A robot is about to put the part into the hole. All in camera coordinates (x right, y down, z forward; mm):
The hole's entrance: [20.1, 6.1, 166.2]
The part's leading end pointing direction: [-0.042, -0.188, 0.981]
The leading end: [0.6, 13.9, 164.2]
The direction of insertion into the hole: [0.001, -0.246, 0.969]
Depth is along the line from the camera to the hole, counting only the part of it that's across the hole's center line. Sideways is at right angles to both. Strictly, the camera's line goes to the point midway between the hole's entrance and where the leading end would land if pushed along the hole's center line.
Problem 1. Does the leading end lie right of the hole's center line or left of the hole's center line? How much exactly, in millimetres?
left, 21 mm
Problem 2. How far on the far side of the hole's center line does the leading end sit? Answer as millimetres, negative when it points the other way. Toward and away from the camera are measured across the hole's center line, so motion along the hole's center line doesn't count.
+3
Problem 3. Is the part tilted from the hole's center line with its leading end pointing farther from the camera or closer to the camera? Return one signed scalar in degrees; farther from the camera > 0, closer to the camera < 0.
+3
